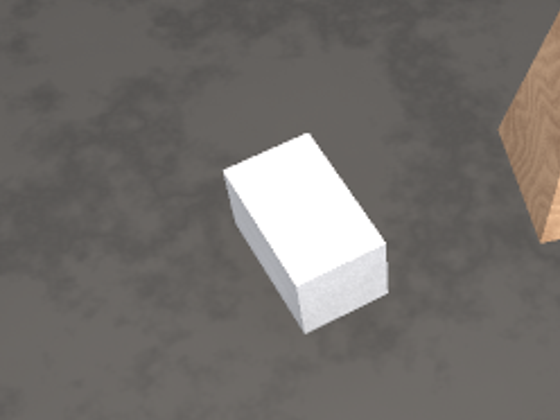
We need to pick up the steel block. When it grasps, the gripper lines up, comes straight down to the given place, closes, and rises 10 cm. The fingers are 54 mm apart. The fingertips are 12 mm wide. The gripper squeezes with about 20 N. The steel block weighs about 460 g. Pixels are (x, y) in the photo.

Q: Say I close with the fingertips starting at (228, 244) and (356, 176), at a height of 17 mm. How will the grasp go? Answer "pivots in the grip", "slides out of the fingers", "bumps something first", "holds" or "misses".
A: holds
